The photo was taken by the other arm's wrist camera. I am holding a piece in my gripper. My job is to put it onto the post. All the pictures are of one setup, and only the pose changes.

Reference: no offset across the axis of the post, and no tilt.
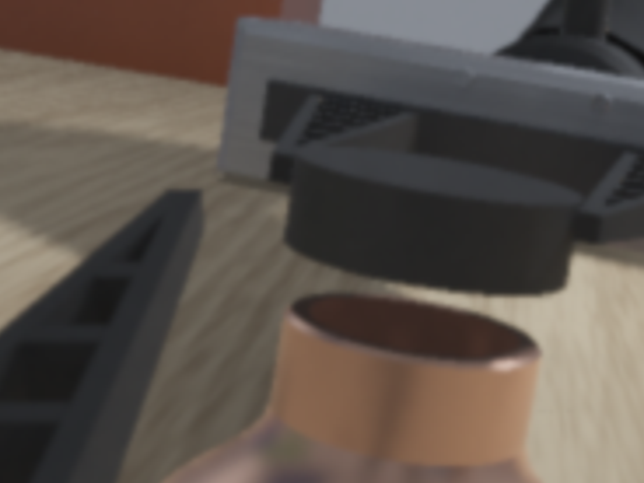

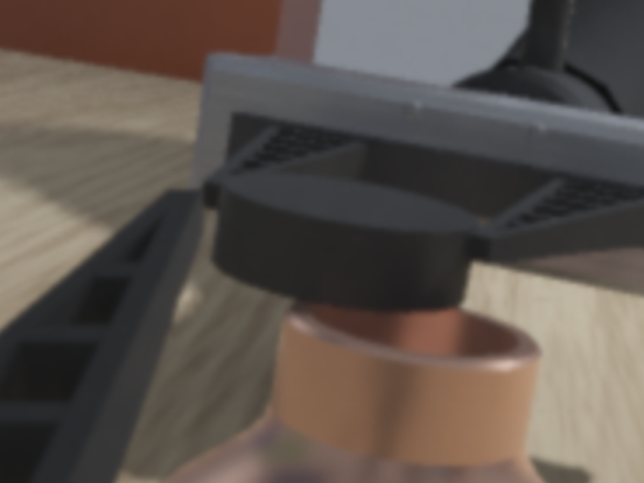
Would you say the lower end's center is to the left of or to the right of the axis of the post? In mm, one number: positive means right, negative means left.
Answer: -15
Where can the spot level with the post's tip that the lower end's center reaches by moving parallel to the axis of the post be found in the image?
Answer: [339, 280]
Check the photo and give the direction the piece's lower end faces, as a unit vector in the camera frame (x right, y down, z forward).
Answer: [-0.17, 0.97, 0.14]
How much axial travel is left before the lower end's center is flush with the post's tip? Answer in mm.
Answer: 1 mm

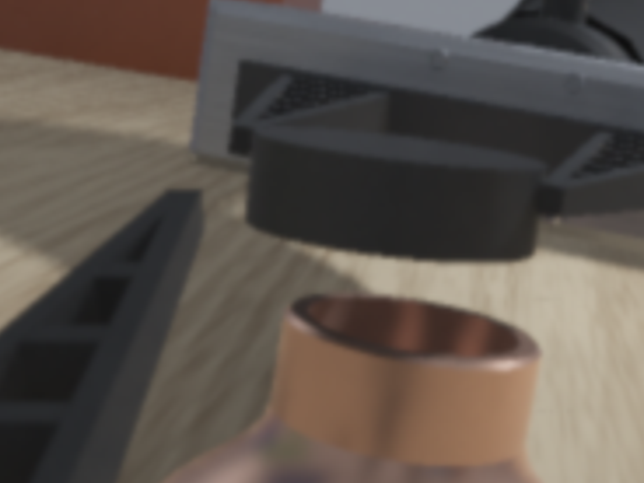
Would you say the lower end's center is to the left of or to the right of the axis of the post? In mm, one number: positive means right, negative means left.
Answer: -7
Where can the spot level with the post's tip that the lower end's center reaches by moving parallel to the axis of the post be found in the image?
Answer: [376, 322]
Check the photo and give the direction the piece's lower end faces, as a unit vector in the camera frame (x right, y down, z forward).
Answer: [-0.12, 0.99, 0.11]
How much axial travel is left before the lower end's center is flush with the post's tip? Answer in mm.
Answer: 16 mm

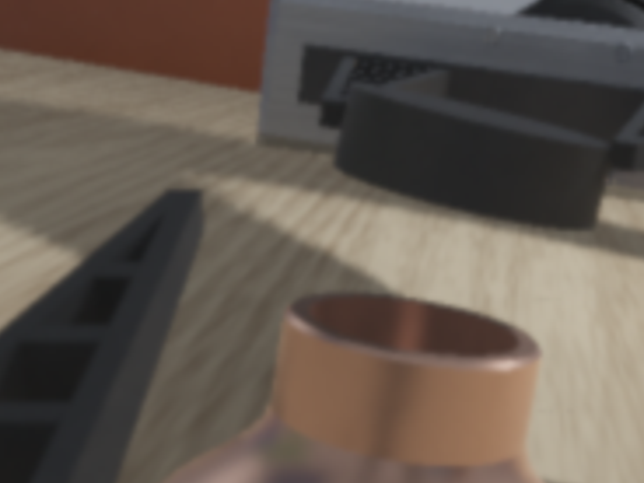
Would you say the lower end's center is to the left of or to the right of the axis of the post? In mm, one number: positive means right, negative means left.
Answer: 5
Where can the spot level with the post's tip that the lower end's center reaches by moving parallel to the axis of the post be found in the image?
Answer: [444, 308]
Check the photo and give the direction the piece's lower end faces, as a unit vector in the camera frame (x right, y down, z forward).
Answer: [-0.23, 0.97, 0.12]
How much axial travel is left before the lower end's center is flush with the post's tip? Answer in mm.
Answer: 22 mm

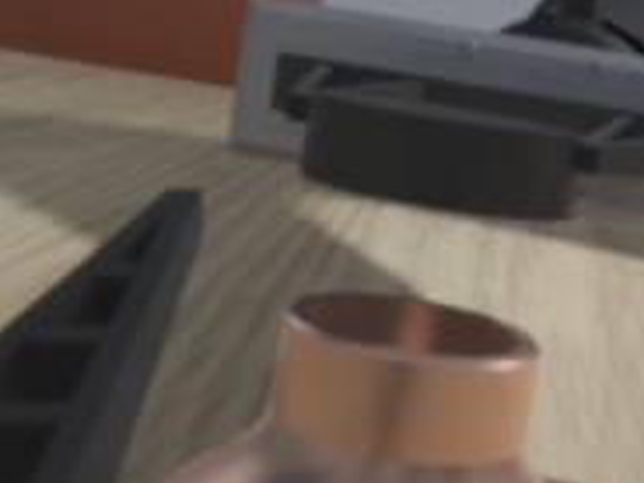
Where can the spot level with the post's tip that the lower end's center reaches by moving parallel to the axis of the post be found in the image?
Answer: [415, 304]
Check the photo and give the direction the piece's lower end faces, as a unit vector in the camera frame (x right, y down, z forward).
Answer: [-0.16, 0.98, 0.10]
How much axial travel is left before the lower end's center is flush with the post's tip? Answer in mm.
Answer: 21 mm

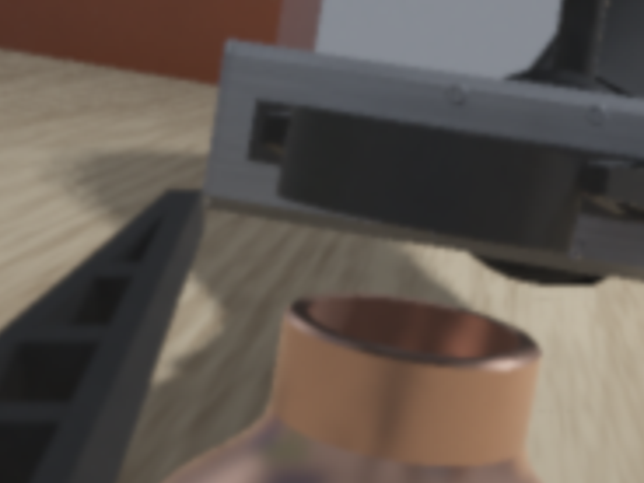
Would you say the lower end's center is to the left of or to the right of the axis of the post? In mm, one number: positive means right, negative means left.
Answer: -1
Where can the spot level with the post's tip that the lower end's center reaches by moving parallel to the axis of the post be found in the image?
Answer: [404, 334]
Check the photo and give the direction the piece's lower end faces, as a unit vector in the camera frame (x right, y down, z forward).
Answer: [-0.19, 0.98, 0.02]
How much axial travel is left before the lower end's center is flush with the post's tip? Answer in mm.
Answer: 20 mm

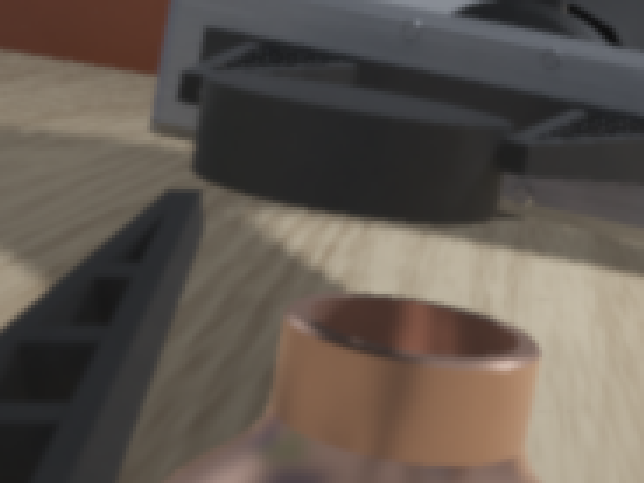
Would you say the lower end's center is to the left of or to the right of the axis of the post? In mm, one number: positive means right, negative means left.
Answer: -15
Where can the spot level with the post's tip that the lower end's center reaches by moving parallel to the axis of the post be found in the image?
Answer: [323, 328]
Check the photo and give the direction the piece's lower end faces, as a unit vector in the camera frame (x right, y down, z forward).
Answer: [-0.16, 0.98, 0.13]
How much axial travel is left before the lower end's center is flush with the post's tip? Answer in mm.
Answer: 24 mm

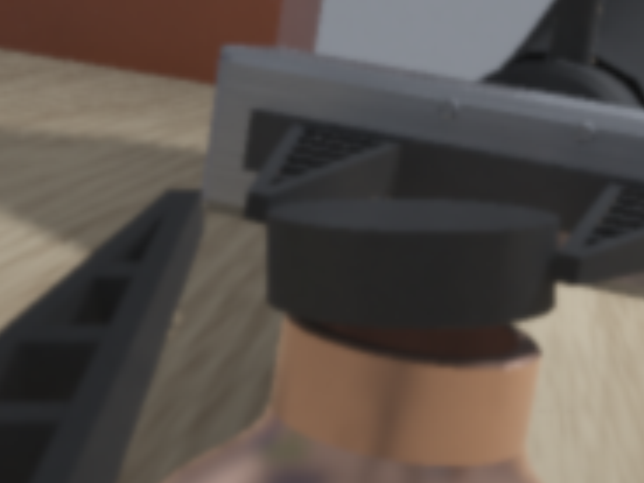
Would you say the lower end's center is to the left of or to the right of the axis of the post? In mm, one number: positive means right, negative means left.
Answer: -1
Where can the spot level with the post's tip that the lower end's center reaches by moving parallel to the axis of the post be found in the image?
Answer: [407, 326]
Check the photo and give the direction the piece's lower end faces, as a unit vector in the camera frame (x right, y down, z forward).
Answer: [-0.03, 1.00, 0.09]
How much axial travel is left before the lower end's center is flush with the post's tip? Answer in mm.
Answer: 5 mm
